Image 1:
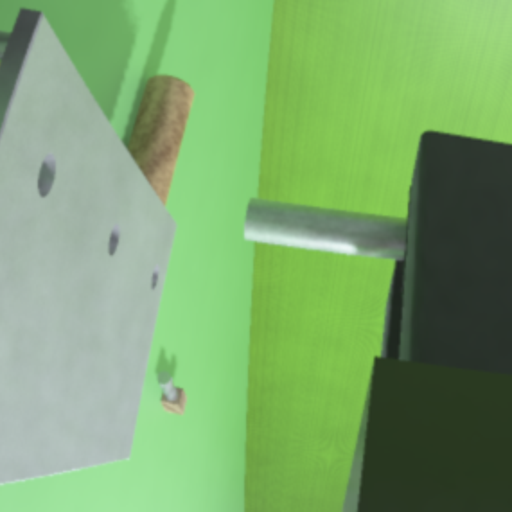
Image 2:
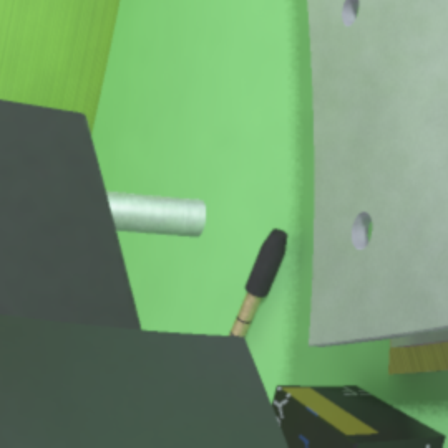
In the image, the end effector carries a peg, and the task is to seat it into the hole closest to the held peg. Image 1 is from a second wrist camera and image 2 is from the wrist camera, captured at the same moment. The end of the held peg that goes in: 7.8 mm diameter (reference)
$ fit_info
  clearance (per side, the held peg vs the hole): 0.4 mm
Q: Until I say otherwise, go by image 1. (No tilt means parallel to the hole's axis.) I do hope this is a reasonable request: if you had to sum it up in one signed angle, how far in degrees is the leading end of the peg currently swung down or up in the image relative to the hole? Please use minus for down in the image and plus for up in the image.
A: -2°
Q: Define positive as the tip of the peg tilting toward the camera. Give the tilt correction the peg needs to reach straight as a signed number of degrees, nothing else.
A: 2
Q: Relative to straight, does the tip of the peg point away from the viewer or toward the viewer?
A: away
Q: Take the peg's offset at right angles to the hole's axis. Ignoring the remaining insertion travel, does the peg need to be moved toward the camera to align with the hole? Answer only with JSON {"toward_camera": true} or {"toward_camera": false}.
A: {"toward_camera": false}
